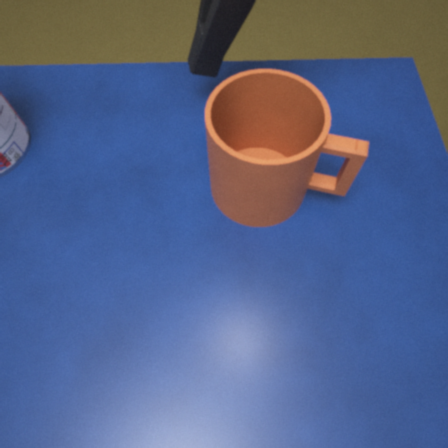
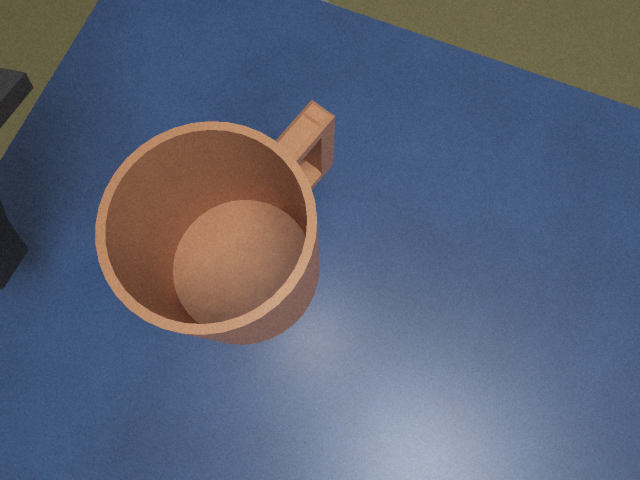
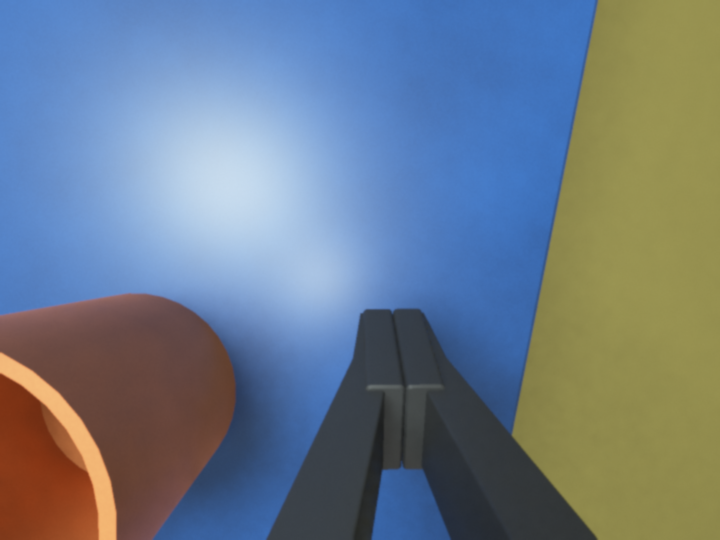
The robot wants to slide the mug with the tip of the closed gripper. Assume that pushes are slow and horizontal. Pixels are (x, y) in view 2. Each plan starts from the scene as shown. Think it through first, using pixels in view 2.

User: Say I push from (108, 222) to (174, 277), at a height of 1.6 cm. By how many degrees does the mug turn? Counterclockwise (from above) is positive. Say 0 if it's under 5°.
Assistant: Center of mass: (240, 242)
Looking along the push, its line passes 3.1 cm right of the center of mass.
Pushing on the right turns it counterclockwise.
Answer: 14

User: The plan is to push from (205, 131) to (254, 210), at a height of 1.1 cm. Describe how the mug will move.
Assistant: Center of mass: (240, 242)
Looking along the push, its line passes 1.4 cm left of the center of mass.
Pushing on the left turns it clockwise.
Answer: It slides, and turns clockwise by about 15° (seen from above).

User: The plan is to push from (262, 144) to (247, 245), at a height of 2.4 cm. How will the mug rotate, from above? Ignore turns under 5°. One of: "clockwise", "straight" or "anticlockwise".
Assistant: Center of mass: (240, 242)
Looking along the push, its line passes 0.1 cm left of the center of mass.
That leaves almost no lever to turn it.
Answer: straight
